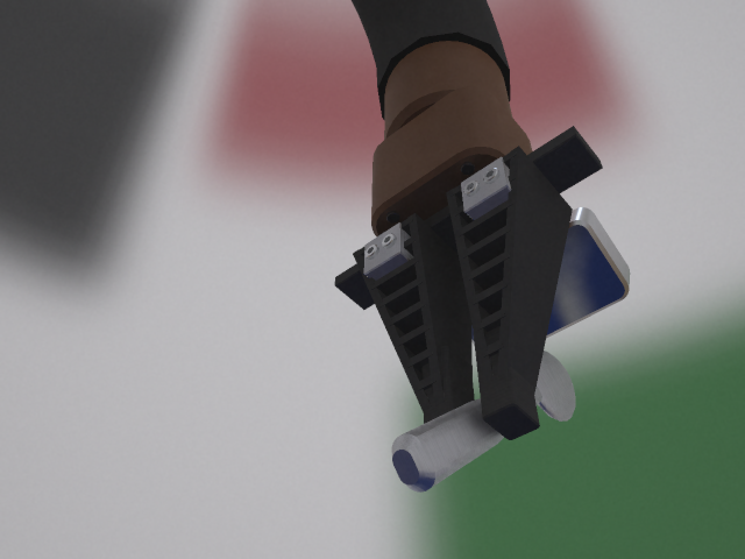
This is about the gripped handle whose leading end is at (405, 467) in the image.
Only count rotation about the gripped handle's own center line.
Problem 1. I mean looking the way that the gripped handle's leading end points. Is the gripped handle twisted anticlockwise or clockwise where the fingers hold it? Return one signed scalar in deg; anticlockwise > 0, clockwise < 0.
1
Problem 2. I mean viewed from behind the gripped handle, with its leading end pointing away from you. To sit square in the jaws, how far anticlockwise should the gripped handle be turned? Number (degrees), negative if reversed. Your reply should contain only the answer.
-1
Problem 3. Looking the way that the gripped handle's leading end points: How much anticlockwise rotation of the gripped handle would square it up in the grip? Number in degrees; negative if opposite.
-1
